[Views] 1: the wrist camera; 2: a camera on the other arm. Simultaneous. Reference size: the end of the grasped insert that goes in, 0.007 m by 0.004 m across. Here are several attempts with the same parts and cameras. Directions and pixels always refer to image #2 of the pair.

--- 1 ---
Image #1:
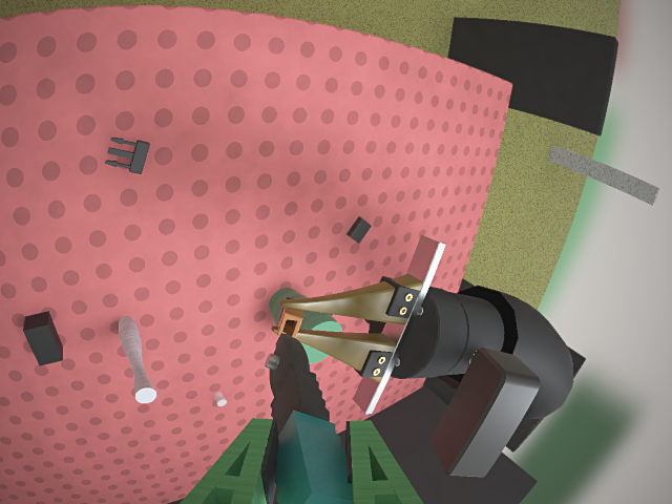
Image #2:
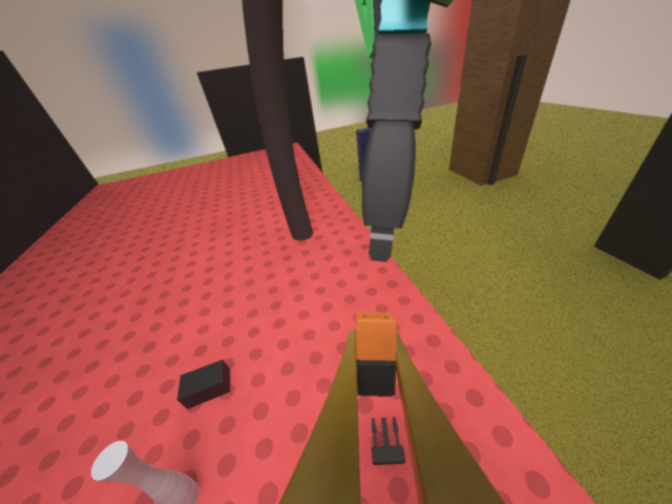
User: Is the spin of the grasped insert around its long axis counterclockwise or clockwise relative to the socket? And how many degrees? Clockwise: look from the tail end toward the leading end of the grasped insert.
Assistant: Clockwise, 9°
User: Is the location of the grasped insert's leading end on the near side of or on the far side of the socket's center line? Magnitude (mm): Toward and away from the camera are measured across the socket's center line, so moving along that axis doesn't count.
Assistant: Far side, 3.0 mm
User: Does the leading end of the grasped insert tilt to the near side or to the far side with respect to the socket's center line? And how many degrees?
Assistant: Far side, 6°
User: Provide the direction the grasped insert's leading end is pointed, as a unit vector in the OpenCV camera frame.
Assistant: [-0.08, 0.99, 0.14]

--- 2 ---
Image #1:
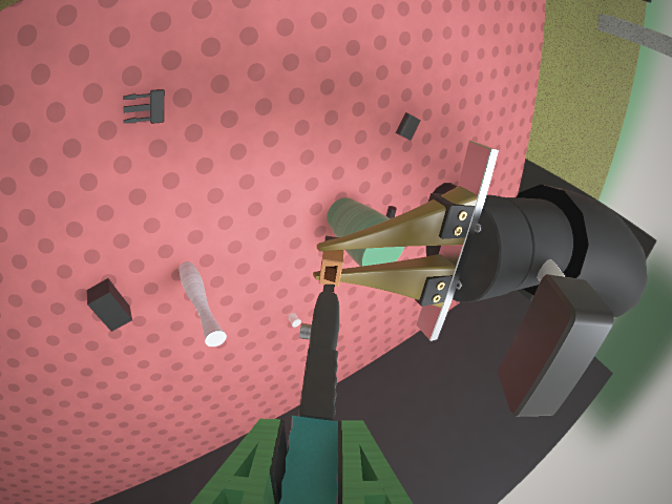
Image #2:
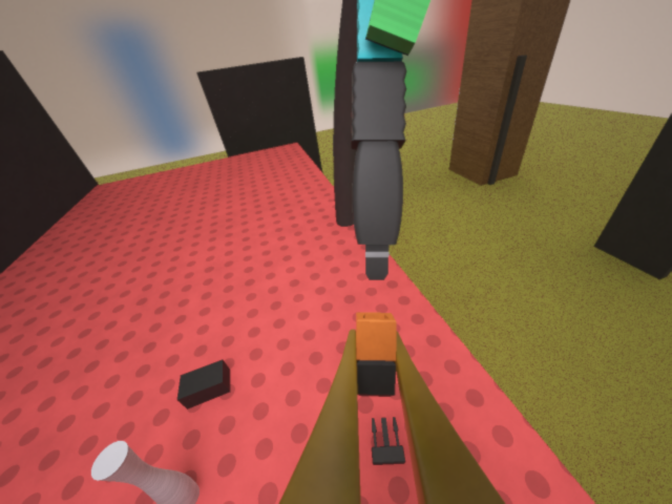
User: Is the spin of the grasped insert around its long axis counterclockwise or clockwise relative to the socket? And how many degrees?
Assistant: 0°
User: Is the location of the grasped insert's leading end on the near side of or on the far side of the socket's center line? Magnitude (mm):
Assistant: Far side, 0.2 mm
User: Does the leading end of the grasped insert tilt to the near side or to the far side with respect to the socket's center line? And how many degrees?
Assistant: 0°
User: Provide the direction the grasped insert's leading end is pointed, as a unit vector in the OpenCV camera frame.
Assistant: [-0.01, 1.00, 0.03]

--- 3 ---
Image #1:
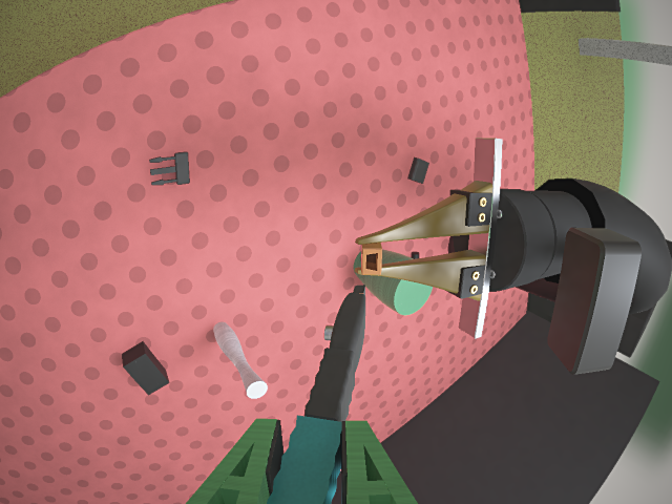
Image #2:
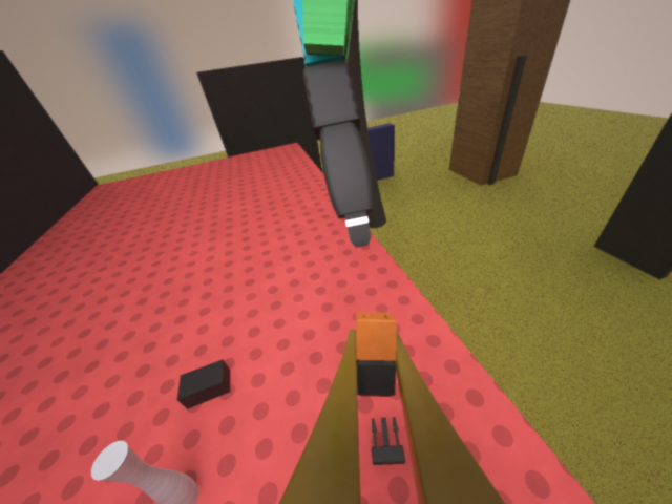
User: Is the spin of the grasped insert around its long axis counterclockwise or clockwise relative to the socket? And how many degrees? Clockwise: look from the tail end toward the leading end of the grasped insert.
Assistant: 0°
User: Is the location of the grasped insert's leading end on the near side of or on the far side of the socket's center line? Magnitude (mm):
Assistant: Far side, 4.6 mm
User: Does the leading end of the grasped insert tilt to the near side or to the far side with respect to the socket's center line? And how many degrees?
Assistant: Near side, 8°
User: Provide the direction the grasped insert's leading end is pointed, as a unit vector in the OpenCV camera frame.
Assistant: [0.19, 0.97, -0.12]

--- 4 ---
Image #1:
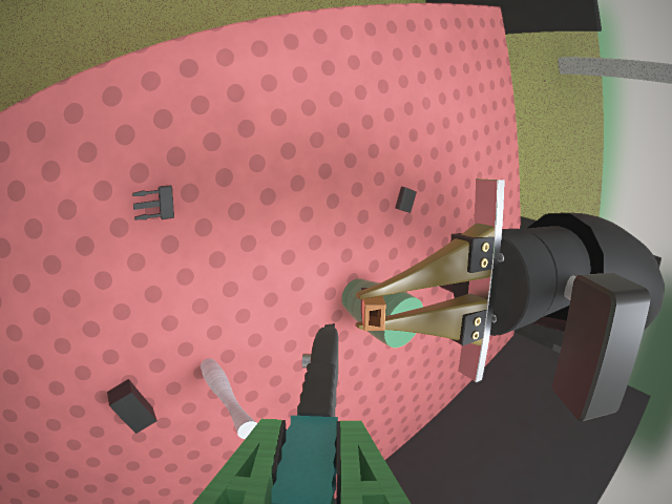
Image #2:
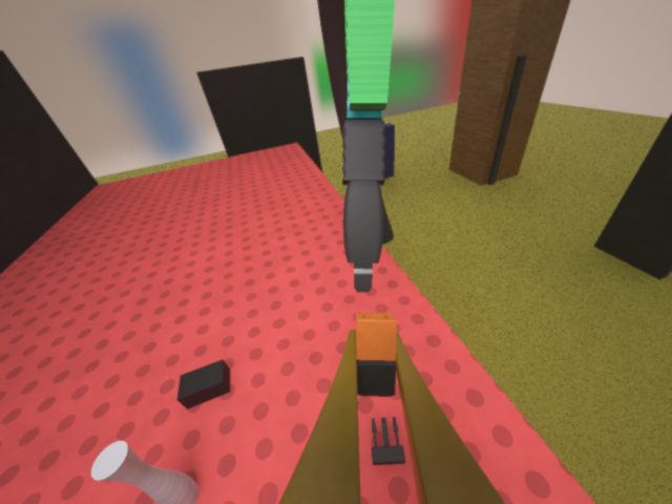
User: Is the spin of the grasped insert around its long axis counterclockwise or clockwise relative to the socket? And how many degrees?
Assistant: 0°
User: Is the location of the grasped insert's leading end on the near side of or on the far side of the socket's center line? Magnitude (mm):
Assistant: Far side, 17.8 mm
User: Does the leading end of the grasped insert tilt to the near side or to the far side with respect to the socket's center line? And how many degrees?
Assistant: Near side, 2°
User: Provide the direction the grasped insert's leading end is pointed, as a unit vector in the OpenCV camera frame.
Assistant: [-0.01, 1.00, -0.01]

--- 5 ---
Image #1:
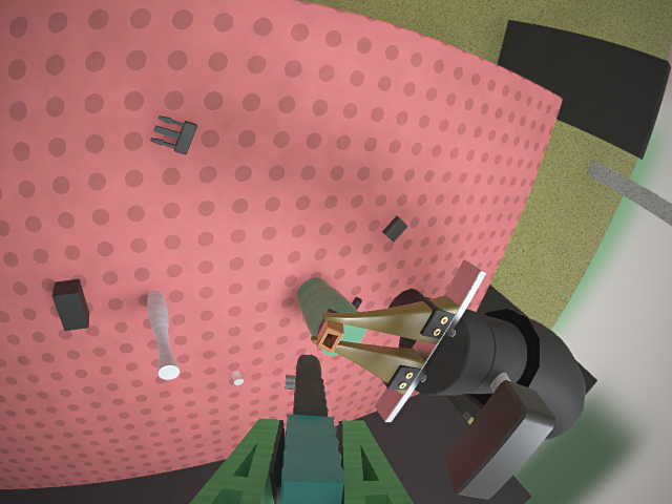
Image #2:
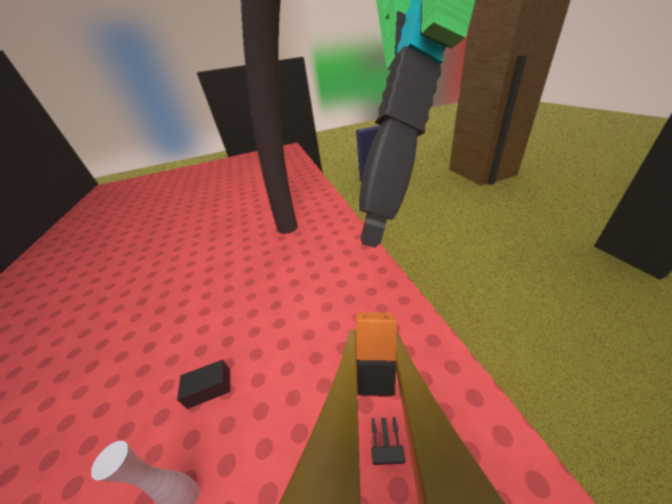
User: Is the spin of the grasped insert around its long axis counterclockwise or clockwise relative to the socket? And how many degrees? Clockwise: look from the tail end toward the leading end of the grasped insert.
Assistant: Counterclockwise, 20°
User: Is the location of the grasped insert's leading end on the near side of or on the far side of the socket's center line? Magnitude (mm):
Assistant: Far side, 8.5 mm
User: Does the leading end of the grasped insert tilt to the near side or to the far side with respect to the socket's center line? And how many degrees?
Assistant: Near side, 2°
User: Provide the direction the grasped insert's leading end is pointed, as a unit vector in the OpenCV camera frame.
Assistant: [-0.26, 0.97, 0.03]

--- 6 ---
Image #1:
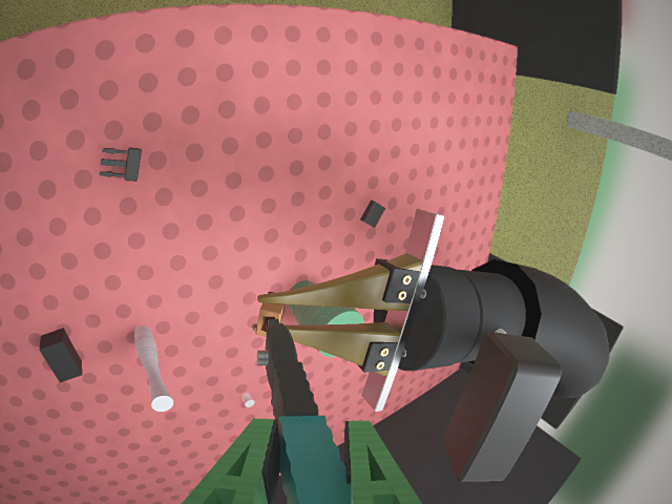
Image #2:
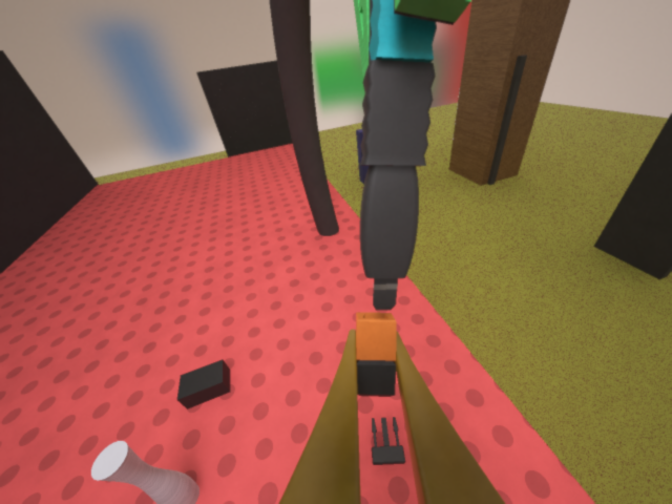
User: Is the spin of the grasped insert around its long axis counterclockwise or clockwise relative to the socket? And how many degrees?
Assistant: Counterclockwise, 6°
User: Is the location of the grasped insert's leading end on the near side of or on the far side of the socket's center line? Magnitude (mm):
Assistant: Near side, 1.6 mm
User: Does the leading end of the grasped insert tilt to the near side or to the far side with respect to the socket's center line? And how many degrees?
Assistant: Far side, 14°
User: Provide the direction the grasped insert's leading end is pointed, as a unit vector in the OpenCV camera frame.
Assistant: [-0.02, 0.96, 0.27]
